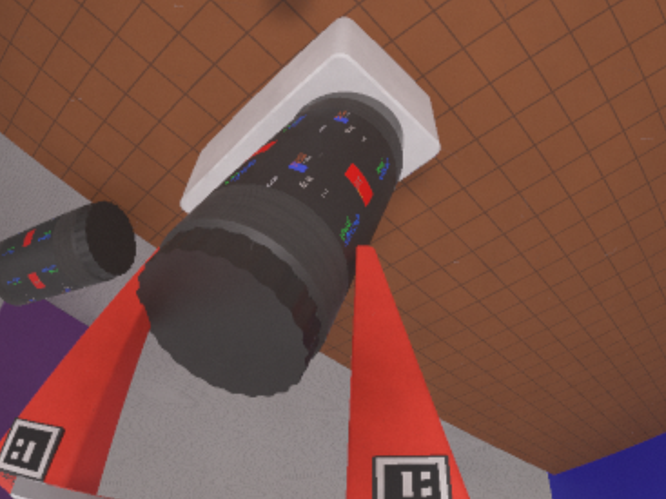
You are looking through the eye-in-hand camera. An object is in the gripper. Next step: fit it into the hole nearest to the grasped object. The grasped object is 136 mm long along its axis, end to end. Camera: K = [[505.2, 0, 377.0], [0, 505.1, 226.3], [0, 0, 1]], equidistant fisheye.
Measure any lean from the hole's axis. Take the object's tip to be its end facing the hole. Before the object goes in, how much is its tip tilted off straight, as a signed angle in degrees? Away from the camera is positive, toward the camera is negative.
+11°
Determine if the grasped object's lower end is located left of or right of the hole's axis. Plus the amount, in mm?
0.2 mm left
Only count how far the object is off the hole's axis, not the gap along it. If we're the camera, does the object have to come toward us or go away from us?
away from us
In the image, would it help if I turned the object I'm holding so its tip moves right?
No
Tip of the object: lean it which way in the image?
Left
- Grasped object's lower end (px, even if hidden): [344, 153]
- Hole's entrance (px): [345, 142]
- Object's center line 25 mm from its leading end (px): [329, 174]
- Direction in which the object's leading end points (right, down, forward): [0.23, -0.50, 0.83]
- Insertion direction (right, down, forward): [-0.02, -0.69, 0.73]
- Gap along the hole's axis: 14.1 mm
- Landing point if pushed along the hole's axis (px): [345, 138]
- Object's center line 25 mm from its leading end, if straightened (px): [343, 184]
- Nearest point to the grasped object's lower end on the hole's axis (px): [344, 158]
